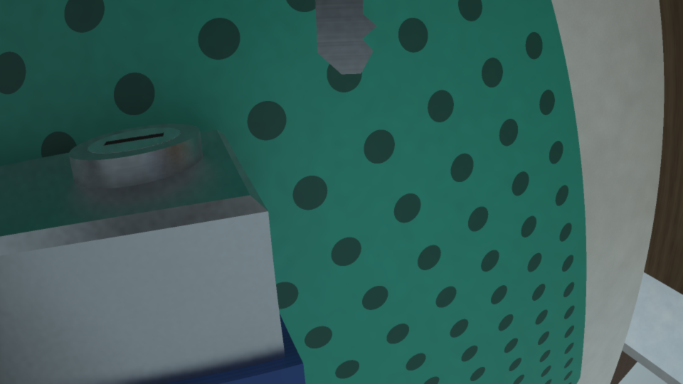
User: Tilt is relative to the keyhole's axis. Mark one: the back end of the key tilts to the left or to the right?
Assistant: left
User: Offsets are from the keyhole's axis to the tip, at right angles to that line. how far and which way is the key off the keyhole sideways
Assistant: 31.6 mm right
